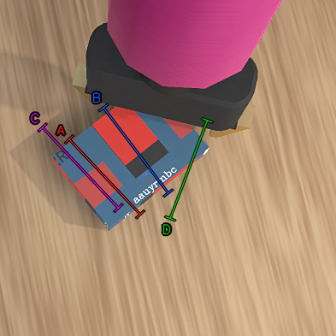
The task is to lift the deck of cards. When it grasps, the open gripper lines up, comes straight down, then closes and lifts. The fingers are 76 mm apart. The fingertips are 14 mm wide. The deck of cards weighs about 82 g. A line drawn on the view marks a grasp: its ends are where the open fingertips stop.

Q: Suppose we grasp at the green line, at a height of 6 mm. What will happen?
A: It slips out as the fingers close.
